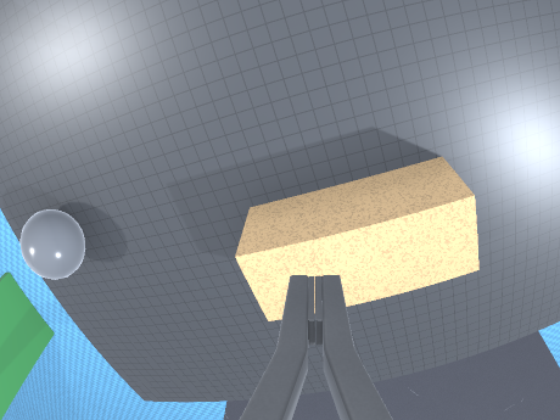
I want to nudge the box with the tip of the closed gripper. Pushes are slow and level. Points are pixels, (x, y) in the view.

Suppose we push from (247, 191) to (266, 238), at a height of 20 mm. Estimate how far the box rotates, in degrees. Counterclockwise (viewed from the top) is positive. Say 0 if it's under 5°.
15
